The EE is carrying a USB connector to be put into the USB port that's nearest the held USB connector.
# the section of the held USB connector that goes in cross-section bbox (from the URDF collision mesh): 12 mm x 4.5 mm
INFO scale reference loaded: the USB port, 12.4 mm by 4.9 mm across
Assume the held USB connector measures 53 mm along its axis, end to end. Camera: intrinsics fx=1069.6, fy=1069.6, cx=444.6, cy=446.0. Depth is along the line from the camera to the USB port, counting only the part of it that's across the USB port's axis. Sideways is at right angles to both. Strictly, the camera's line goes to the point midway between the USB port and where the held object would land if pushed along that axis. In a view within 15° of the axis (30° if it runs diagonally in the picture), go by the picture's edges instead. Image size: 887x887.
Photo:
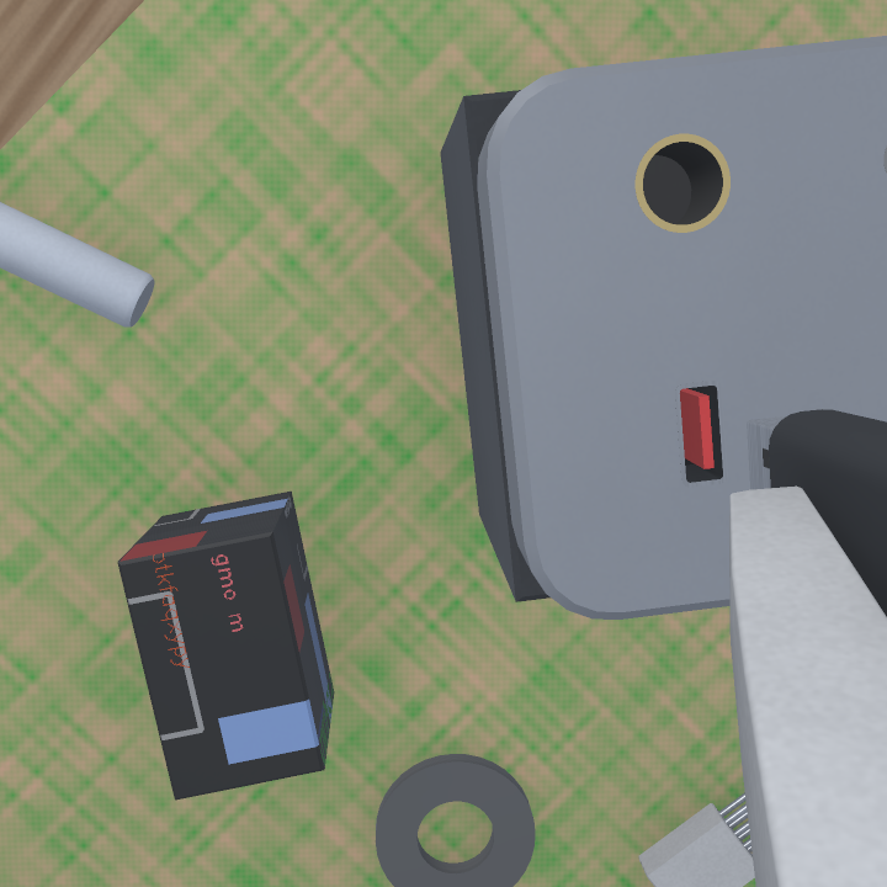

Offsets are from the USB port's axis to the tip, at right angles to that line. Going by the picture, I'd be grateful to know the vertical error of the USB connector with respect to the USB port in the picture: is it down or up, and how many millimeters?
Down, 0.7 mm
